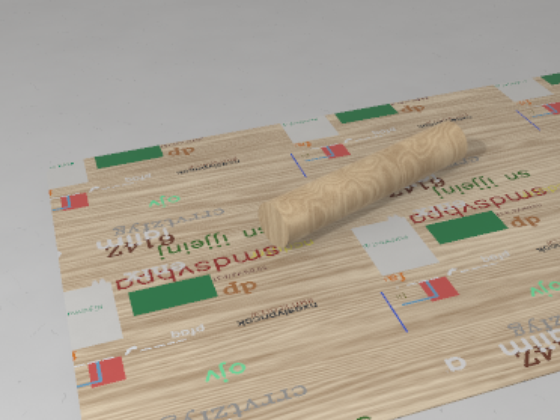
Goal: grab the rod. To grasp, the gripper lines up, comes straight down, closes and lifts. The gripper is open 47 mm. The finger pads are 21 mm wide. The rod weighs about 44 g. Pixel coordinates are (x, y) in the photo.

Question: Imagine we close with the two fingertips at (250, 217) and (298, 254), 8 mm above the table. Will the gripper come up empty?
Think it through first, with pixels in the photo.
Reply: Way in: clear.
The fingers overlap it by 18 mm from their tips.
Width at the pads: 26 mm
Once gripped, the pads press on it head-on.
Weight: about 44 g
Center of mass: (369, 179), 66 mm horizontally from the middle of where it's gripped
The pads can hold that.
Answer: No.
